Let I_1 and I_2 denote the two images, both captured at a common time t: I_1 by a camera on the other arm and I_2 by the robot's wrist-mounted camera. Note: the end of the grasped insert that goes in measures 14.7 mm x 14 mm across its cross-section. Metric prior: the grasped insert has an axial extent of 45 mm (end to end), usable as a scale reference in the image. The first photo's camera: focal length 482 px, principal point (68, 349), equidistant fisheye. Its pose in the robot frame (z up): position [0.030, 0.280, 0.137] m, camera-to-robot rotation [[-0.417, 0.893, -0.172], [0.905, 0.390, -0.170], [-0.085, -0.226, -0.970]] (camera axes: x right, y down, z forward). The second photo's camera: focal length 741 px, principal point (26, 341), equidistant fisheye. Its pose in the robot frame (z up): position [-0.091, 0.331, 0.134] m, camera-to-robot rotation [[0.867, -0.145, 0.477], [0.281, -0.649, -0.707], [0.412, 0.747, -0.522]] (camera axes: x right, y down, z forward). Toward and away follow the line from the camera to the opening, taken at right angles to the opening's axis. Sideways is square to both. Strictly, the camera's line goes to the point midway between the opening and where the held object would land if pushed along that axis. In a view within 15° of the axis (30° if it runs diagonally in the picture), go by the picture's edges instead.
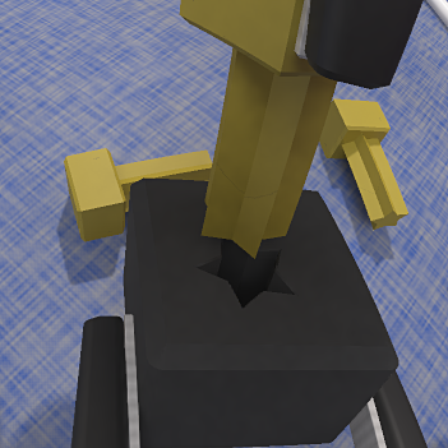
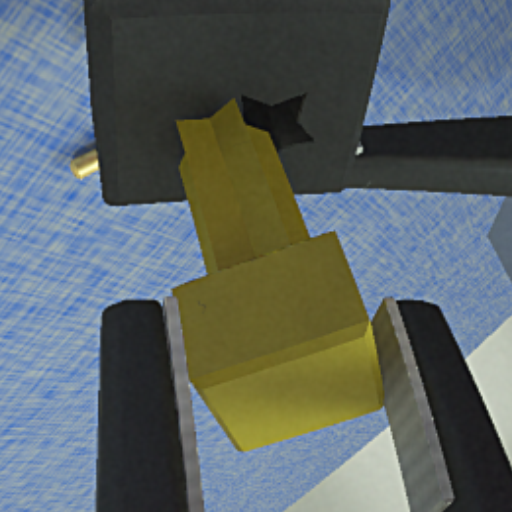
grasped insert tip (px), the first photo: (240, 225)
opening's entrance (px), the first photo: (248, 268)
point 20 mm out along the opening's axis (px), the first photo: (282, 156)
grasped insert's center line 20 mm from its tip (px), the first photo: (269, 117)
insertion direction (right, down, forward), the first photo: [0.03, 0.59, 0.81]
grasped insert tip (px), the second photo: (218, 138)
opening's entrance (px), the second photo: (268, 130)
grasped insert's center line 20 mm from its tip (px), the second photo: (251, 236)
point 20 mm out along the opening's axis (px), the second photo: (303, 224)
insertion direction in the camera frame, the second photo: [-0.02, -0.82, 0.58]
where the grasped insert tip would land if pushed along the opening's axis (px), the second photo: (216, 131)
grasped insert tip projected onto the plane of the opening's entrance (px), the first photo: (238, 233)

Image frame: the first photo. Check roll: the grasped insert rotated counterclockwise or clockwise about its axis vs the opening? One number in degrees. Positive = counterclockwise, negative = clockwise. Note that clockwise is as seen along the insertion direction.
+23

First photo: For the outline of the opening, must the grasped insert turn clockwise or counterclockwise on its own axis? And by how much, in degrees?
23° clockwise

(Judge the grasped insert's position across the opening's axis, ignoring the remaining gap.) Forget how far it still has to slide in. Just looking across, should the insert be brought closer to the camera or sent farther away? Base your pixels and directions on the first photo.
closer

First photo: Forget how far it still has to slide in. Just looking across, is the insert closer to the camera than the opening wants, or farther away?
farther away

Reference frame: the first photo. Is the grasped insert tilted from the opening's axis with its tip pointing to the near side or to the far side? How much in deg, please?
1° to the far side

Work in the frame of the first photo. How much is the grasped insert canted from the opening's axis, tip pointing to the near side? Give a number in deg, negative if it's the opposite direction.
-1

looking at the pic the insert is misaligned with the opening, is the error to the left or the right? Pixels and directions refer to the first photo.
to the left

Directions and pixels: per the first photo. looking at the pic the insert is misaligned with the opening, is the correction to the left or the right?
to the right

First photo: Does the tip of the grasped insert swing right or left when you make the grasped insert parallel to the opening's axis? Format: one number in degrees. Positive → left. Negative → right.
-1
